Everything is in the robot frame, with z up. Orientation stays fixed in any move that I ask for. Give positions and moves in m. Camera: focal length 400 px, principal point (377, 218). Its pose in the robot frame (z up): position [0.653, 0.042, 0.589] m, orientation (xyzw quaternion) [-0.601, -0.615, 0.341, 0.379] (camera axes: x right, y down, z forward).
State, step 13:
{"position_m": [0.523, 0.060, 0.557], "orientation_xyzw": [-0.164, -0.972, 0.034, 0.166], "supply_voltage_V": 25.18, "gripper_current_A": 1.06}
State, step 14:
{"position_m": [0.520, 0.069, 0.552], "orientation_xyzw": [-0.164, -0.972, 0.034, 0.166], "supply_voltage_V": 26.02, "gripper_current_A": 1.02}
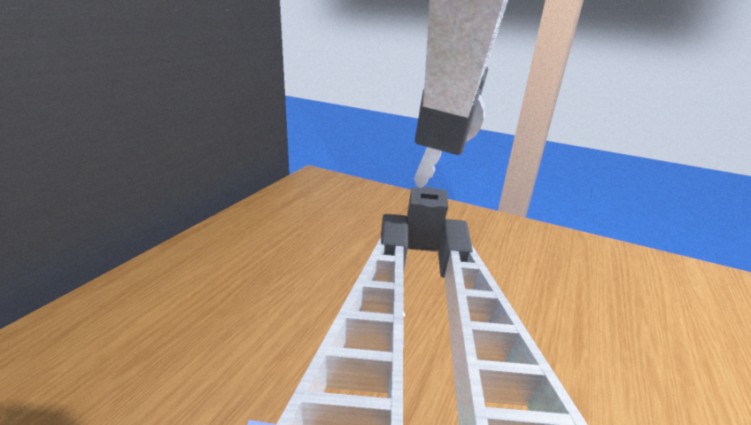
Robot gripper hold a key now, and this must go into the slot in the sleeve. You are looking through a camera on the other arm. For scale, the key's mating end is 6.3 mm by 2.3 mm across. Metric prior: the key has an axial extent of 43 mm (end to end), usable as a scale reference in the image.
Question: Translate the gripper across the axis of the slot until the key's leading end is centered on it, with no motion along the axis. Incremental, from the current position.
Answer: [0.002, 0.004, 0.000]
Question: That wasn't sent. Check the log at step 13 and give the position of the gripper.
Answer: [0.523, 0.060, 0.557]
